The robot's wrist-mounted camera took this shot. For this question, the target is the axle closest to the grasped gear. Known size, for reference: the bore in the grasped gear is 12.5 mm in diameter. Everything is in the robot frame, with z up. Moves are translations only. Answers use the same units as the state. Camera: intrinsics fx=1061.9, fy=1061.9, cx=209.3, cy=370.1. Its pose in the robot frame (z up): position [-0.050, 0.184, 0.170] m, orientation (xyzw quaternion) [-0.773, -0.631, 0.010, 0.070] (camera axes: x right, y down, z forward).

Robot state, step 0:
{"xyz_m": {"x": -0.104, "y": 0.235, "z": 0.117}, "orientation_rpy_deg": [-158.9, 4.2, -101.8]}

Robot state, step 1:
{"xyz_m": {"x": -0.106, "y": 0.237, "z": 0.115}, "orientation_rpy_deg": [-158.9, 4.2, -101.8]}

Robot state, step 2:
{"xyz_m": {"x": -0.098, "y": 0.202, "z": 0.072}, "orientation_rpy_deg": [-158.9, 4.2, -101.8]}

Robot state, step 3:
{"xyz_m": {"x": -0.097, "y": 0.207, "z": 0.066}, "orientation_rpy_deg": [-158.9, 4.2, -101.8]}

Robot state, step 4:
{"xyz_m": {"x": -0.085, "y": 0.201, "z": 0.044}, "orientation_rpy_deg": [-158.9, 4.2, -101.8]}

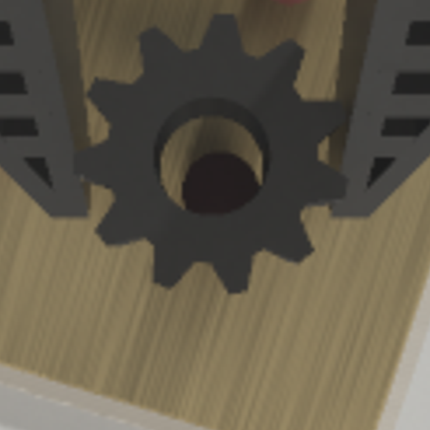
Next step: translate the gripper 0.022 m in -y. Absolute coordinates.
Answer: {"x": -0.085, "y": 0.179, "z": 0.044}
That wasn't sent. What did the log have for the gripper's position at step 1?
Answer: {"x": -0.106, "y": 0.237, "z": 0.115}
